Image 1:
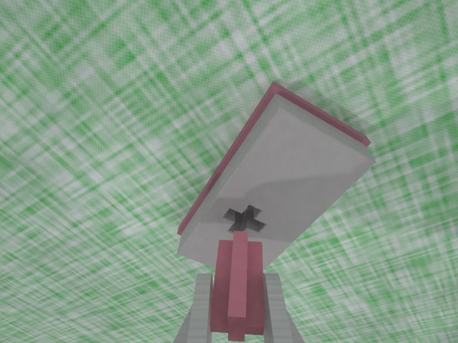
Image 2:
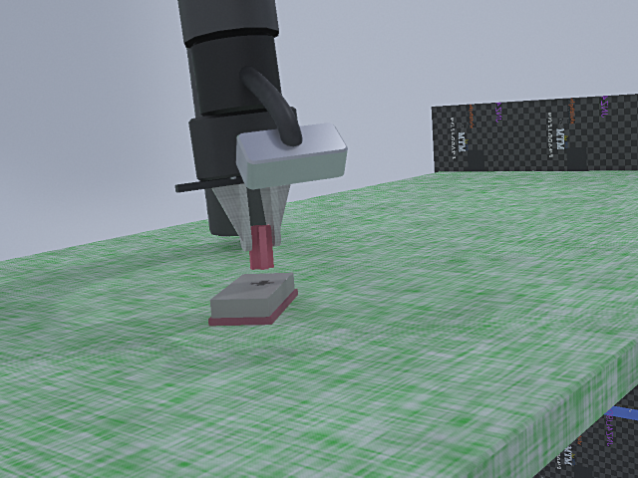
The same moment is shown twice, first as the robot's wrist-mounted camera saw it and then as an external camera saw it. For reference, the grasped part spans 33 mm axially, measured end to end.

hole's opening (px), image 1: [244, 221]
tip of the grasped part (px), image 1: [240, 245]
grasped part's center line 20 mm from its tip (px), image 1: [238, 290]
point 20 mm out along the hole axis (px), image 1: [244, 259]
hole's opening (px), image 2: [262, 282]
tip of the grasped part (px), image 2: [262, 268]
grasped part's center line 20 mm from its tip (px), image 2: [260, 242]
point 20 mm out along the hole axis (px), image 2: [260, 257]
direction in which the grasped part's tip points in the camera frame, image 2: [0.06, 0.99, 0.10]
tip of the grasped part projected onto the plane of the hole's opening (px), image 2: [263, 281]
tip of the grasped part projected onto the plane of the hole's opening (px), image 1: [240, 226]
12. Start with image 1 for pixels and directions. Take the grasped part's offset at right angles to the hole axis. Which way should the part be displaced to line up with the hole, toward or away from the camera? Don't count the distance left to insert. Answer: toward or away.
toward
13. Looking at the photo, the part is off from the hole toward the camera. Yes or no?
No
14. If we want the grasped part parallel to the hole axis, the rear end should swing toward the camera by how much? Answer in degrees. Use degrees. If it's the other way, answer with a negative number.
3
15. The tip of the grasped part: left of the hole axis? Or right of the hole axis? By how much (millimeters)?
1.6 mm left
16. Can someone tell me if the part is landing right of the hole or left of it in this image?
It's landing left of it.
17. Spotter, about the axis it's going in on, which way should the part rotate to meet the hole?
Clockwise
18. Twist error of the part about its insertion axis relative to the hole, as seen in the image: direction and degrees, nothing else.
counterclockwise 29°
